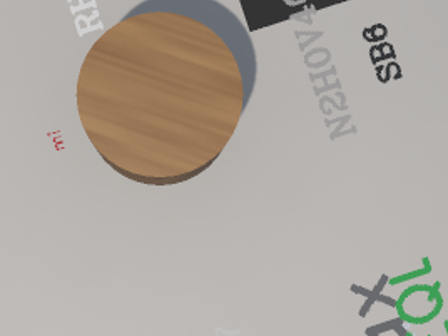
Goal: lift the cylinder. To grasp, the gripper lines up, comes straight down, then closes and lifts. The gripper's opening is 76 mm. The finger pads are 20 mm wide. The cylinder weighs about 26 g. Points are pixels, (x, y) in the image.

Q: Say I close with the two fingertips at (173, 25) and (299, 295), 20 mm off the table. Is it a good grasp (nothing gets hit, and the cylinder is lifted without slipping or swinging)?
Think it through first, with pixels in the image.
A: Way in: a finger hits the cylinder at (137, 27).
Answer: No.
